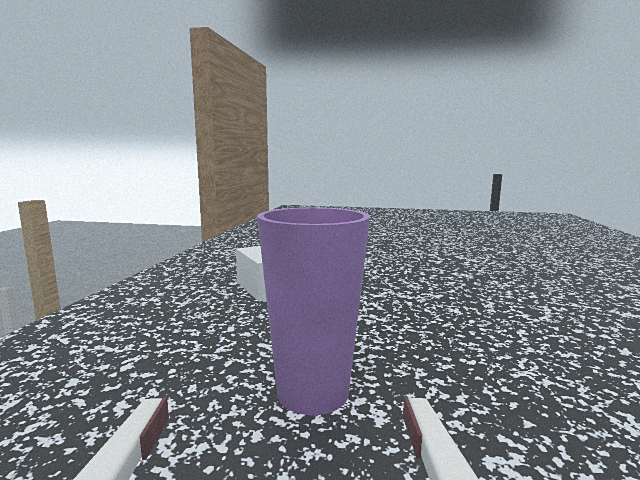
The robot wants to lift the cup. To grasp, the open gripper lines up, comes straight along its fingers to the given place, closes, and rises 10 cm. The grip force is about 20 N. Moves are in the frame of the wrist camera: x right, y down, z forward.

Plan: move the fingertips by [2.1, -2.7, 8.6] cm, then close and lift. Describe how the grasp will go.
It's held firmly, and lifts cleanly.

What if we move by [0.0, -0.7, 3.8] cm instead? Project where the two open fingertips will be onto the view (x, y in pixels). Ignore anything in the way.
[199, 358] and [386, 358]

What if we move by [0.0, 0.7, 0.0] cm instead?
[168, 425] and [403, 424]

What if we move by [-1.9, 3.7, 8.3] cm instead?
[191, 411] and [341, 410]

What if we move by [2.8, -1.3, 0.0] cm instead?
[243, 372] and [477, 372]

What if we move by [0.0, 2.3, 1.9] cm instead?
[185, 442] and [393, 441]

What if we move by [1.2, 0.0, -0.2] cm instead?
[198, 409] and [436, 408]
